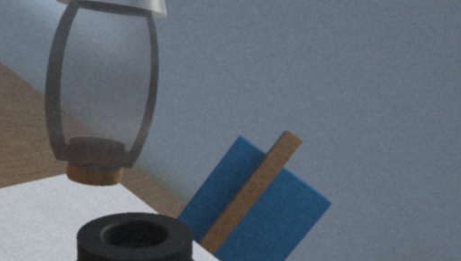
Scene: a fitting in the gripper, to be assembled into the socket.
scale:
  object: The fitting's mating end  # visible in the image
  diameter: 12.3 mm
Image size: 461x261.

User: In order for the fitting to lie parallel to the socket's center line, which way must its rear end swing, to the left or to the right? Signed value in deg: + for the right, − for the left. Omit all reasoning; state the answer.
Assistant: -7.6

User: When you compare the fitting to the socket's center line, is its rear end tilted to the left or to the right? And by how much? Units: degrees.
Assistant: 7.6° right

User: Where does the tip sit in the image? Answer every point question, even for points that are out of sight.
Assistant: (93, 179)

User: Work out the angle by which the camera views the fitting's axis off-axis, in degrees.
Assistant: 75.4

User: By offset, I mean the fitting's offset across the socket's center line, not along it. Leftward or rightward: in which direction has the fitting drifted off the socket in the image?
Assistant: Leftward

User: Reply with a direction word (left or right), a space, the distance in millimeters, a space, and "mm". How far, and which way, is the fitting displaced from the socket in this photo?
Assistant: left 9 mm

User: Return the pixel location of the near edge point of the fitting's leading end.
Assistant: (92, 185)

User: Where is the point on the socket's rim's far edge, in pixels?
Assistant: (133, 220)

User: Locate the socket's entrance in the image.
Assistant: (134, 233)

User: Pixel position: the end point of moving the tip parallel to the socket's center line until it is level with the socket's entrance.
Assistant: (94, 219)

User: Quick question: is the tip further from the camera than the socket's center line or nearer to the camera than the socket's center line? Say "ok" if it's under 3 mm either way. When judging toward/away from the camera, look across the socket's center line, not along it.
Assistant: further

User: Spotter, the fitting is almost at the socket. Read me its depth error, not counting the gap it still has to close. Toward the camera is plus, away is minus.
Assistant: -8 mm

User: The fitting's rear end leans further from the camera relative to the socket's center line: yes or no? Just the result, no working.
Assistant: yes

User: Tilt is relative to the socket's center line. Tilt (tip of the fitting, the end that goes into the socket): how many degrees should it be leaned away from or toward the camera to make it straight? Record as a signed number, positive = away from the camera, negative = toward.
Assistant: 3.0°

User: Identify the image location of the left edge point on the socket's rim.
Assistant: (102, 234)

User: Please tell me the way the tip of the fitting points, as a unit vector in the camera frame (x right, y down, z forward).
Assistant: [-0.13, 0.97, 0.22]
